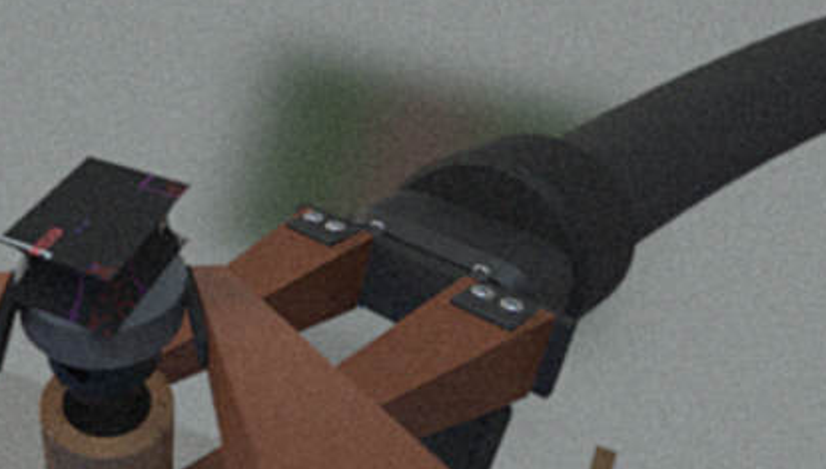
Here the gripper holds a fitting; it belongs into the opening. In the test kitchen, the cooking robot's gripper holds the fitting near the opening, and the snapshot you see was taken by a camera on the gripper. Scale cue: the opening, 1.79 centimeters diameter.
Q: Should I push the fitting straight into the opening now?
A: Yes. It's lined up and straight, so guide it straight in.
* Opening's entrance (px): (106, 401)
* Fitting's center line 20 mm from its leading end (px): (102, 300)
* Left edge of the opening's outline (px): (61, 403)
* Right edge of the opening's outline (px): (152, 399)
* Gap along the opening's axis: 6.5 mm
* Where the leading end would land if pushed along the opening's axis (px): (106, 401)
